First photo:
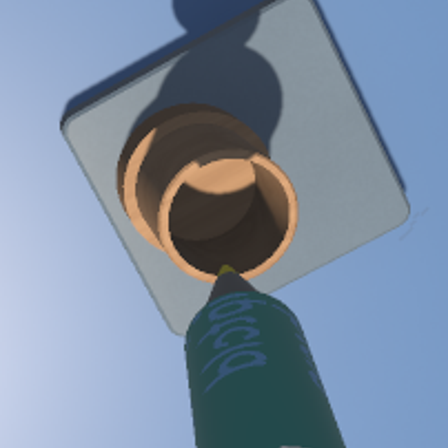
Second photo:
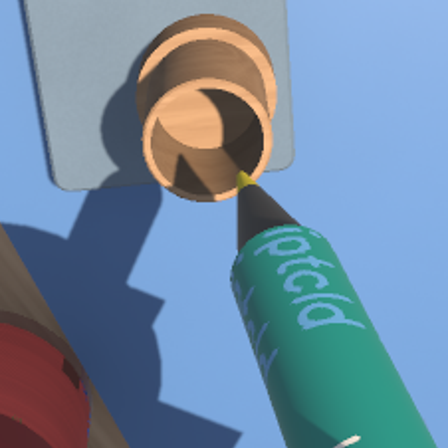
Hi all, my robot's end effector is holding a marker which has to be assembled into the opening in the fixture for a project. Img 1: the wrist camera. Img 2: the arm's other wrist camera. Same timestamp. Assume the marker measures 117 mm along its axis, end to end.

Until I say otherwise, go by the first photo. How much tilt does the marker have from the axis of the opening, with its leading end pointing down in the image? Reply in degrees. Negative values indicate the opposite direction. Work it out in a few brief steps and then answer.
Leading end at (225,269)
50 mm back along its center line: (258,407)
If it were straight, that would be at (329,398)
The difference has a component of 11.1 px down in the image
At about 8.72 px/mm, that's 11.1 / 8.72 = 1.3 mm
Its back end leans asin(1.3 / 50) = 1° that way, so its leading end points up in the image
=> -1
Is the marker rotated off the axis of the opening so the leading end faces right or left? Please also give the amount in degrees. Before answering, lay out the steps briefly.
Leading end at (225,269)
50 mm back along its center line: (258,407)
If it were straight, that would be at (329,398)
The difference has a component of 68.4 px left
At about 9.41 px/mm, that's 68.4 / 9.41 = 7.3 mm
Its back end leans asin(7.3 / 50) = 8° that way, so its leading end points right
=> Right, 8°
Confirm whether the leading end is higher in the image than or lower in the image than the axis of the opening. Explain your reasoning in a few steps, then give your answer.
Leading end at (225,269), opening at (228,218)
Gap along the axis ≈ 17.5 mm
Pushed straight in, it lands at (200,238)
Its miss has a component of 20.3 px down in the image
Scale that way ≈ 6.28 px/mm
Offset = 20.3 / 6.28 = 3.2 mm
=> Lower
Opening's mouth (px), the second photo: (207,143)
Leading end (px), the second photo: (241,175)
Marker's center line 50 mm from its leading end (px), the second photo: (317,351)
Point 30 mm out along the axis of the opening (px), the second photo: (209,217)
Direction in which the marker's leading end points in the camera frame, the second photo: [-0.09, -0.54, 0.84]
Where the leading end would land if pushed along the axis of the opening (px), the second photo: (238,135)
